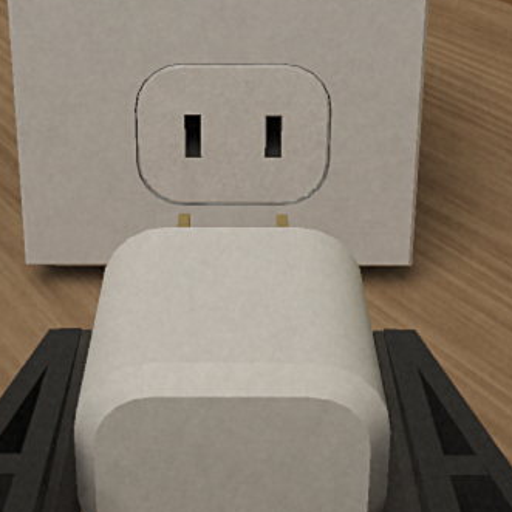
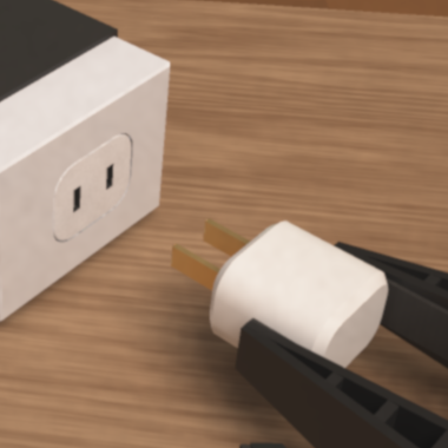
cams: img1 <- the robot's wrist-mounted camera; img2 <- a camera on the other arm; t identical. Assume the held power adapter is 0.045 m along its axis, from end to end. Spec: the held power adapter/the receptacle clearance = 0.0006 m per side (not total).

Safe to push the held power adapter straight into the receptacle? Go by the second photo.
Yes. It's lined up and straight, so guide it straight in.
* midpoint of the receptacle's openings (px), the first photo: [233, 136]
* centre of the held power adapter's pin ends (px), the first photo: [232, 233]
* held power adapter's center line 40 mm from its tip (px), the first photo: [232, 444]
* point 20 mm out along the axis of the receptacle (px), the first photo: [232, 197]
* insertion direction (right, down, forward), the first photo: [0.00, -0.34, 0.94]
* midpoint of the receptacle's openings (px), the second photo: [93, 187]
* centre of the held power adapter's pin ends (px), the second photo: [189, 241]
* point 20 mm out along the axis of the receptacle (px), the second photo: [154, 222]
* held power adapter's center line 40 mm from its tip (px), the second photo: [334, 325]
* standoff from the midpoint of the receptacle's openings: 31 mm
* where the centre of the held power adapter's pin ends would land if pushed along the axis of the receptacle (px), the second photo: [93, 186]
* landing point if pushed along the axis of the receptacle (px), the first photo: [233, 134]

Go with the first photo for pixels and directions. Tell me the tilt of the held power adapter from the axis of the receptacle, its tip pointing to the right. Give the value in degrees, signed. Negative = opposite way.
0
